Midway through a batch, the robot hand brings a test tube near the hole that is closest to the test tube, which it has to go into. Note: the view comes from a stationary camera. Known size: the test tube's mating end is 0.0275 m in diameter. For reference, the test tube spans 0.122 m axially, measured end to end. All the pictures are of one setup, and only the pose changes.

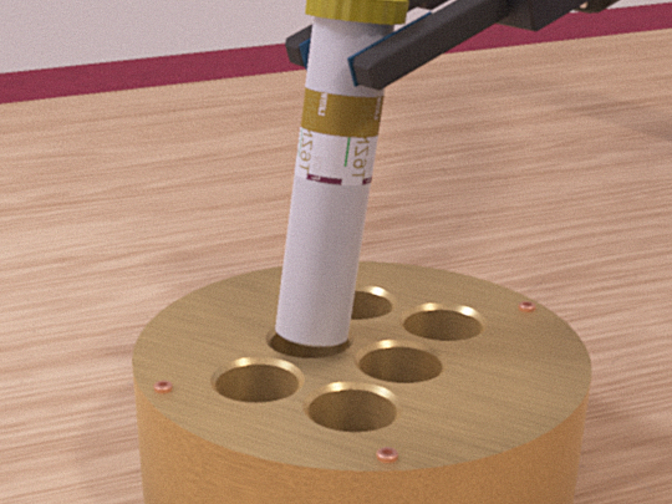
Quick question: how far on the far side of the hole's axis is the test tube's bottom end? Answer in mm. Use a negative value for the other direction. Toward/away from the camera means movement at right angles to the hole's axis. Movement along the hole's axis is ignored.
-3

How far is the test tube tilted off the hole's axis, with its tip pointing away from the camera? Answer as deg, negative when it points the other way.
-7

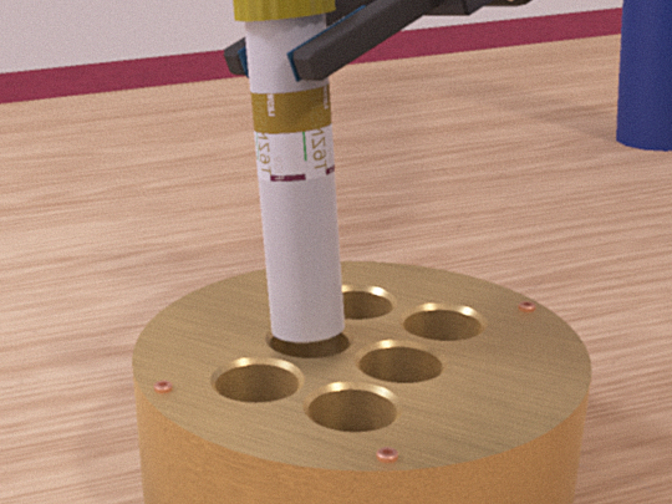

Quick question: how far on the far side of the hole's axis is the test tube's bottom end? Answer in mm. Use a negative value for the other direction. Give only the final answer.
-3

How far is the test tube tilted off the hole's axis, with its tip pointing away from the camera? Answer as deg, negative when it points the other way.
-6

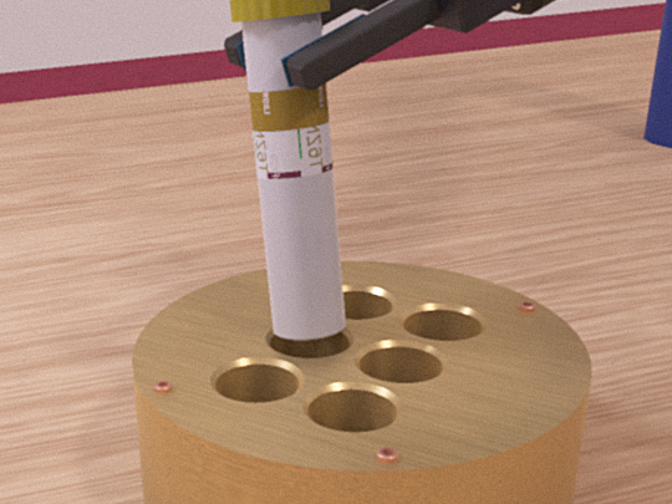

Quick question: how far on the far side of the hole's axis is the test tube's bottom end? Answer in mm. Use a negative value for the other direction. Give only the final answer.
0

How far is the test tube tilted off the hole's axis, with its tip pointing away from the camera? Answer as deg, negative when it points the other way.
-9

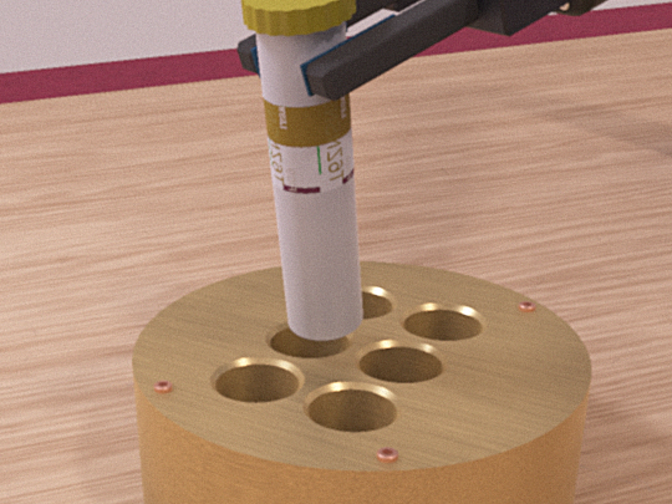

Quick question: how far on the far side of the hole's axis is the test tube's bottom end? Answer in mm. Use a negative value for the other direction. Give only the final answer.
-10

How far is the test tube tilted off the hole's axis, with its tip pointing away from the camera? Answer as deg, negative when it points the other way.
10

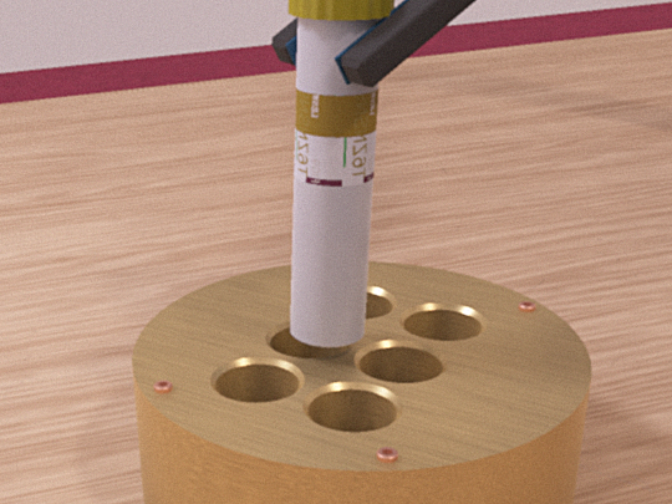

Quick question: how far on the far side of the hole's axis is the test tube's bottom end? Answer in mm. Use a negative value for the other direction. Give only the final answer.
-8

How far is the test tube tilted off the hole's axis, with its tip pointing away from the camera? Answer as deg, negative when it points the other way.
-2
